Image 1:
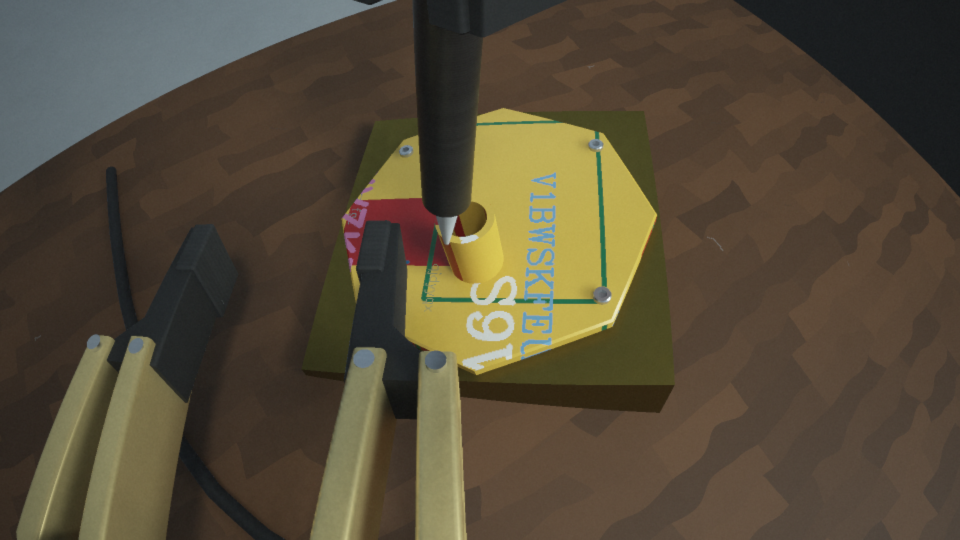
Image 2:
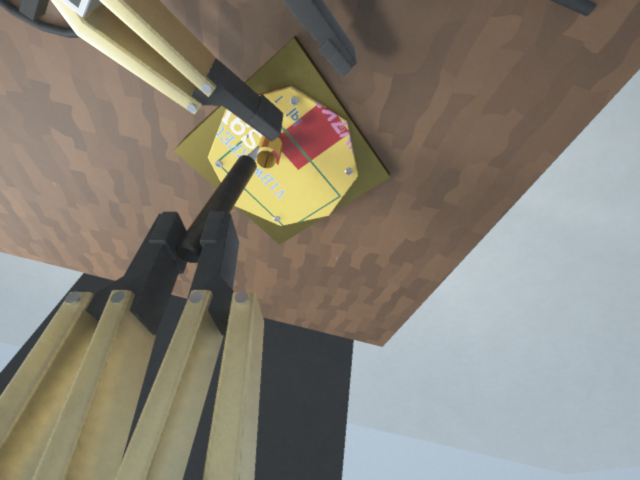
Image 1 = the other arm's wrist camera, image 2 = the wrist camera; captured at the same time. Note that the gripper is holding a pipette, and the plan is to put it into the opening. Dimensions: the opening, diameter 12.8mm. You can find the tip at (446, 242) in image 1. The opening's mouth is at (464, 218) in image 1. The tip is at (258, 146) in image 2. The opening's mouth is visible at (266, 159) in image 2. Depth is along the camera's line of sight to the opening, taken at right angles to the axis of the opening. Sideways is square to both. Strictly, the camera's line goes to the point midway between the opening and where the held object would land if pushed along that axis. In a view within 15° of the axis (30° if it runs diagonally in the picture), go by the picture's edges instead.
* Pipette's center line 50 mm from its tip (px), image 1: (447, 105)
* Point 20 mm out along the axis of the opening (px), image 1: (450, 170)
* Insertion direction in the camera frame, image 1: [0.15, 0.53, 0.83]
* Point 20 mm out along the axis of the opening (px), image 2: (261, 174)
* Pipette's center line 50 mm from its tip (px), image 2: (226, 195)
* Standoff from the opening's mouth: 2.4 mm
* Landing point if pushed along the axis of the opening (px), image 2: (259, 144)
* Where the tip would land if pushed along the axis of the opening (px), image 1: (448, 247)
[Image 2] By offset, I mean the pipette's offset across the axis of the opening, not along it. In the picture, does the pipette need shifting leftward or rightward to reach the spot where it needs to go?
It needs shifting rightward.
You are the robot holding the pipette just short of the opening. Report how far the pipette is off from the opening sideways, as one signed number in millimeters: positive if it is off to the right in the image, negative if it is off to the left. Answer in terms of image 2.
-6.9 mm
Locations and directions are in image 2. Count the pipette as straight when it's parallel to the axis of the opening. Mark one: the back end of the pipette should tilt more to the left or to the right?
right
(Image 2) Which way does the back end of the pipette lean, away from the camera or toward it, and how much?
Away from the camera, 9.5 degrees.
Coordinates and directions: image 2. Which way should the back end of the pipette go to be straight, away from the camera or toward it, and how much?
Toward the camera, 9.5 degrees.
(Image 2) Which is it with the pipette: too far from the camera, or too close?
Too close to the camera, 7.8 mm.
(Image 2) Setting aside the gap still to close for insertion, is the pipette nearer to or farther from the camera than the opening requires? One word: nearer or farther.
nearer
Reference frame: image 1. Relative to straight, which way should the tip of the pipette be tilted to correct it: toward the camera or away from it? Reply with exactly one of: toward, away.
toward
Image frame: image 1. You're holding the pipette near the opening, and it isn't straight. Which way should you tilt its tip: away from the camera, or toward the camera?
toward
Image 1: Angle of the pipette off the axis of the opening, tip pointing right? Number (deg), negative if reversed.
-10.4
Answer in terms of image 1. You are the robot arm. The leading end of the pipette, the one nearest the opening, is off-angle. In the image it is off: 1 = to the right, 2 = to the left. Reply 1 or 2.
2
